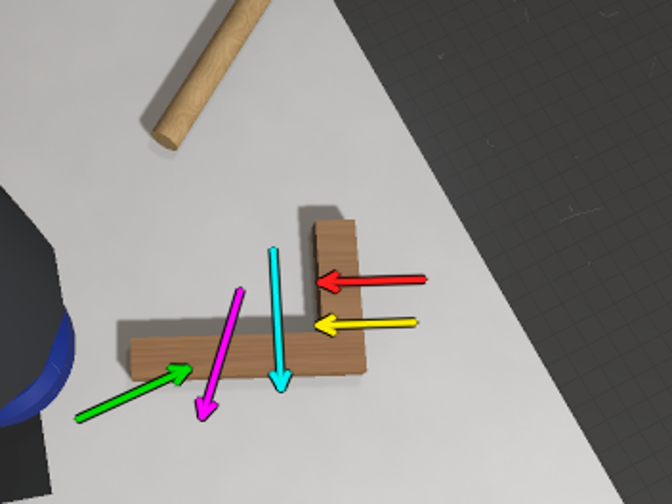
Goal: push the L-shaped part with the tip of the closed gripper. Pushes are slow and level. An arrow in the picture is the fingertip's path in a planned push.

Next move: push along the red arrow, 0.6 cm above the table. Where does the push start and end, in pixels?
From (423, 279) to (321, 282)

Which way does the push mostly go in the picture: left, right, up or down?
left

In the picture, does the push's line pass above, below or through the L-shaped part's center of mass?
Above it

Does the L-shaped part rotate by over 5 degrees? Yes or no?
Yes
